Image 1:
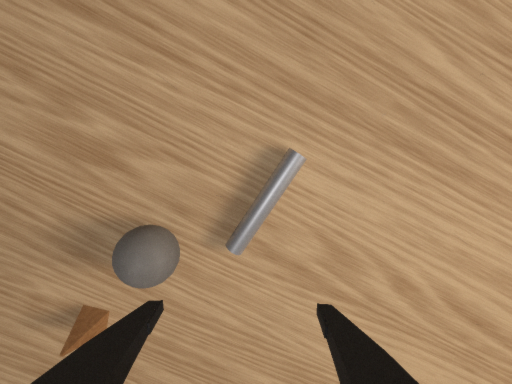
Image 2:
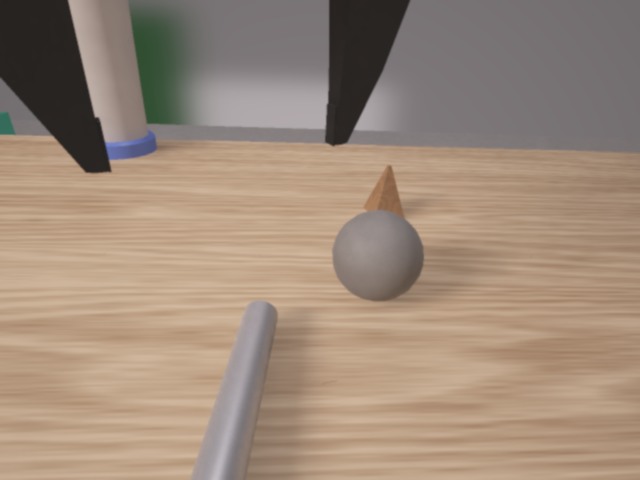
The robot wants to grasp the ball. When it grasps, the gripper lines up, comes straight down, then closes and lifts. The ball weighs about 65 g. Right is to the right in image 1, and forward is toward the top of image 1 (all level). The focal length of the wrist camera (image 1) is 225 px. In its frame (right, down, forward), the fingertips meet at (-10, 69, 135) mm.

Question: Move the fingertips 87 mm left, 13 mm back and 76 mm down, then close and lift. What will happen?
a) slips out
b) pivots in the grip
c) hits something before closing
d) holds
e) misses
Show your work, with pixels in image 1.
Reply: Open fingertips: (106, 258) and (203, 260)
Their height above the table: 35 mm
Way in: clear.
The fingers overlap it by 24 mm from their tips.
Width at the pads: 57 mm
Once gripped, the pads press on it about 10° from head-on.
Weight: about 65 g
Center of mass: (148, 255), 1 mm horizontally from the middle of where it's gripped
The pads can hold that.
Answer: d

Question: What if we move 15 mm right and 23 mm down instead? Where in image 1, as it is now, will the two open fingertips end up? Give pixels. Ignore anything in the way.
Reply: (199, 281) and (330, 284)

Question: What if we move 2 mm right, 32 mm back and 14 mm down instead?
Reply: (179, 329) and (312, 332)

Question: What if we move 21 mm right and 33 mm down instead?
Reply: (210, 273) and (334, 275)

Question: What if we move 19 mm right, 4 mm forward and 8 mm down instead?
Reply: (197, 290) and (343, 294)

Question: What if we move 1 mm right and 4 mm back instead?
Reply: (165, 310) and (317, 313)
